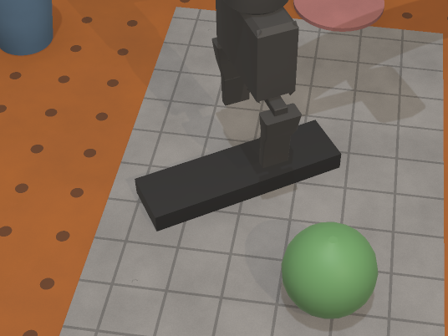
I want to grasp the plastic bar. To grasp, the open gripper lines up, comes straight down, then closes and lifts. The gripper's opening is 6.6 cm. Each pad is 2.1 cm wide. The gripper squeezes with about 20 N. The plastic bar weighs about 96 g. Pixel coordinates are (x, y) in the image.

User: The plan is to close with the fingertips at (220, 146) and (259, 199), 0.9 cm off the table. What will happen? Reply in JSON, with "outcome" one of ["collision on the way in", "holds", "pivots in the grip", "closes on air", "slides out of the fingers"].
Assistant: {"outcome": "holds"}
